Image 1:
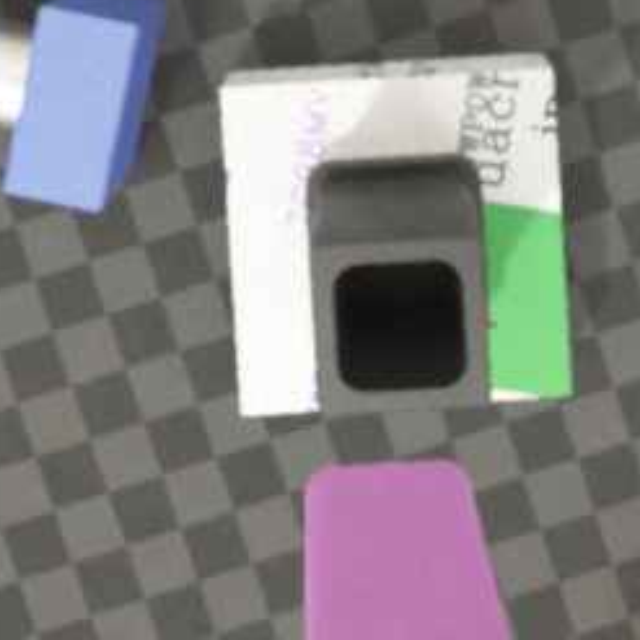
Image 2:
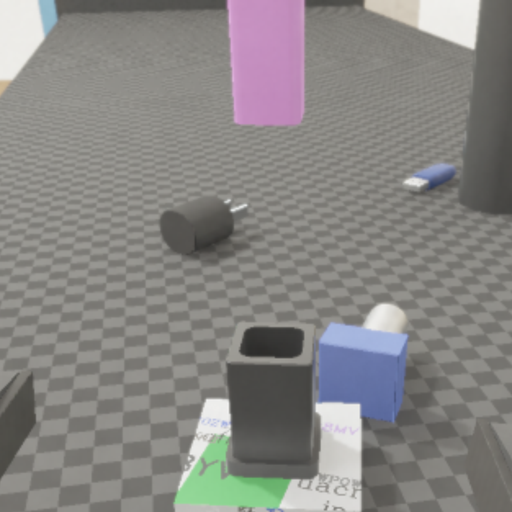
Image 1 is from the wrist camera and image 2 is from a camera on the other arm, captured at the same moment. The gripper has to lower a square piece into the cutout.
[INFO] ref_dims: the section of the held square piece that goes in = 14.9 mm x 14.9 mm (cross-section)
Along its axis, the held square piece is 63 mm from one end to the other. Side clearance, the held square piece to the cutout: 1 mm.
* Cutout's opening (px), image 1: (400, 326)
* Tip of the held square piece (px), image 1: (389, 544)
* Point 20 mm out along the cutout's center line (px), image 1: (402, 386)
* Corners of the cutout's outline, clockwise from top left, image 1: (330, 265), (461, 257), (469, 386), (338, 394)
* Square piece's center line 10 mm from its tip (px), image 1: (397, 602)
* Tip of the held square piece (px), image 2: (270, 115)
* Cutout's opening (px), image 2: (272, 341)
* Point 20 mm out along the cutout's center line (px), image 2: (270, 274)
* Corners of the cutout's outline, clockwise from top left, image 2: (245, 326), (305, 327), (301, 358), (237, 356)
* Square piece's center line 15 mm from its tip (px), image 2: (268, 44)
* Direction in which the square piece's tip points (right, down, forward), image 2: [0.01, 0.81, 0.59]
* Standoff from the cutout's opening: 59.0 mm
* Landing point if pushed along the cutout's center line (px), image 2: (276, 338)
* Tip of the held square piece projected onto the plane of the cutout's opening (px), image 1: (386, 320)

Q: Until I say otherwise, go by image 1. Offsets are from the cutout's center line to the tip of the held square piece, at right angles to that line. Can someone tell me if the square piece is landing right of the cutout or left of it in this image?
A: It's landing left of it.

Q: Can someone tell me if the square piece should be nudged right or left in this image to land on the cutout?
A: It should be nudged right.
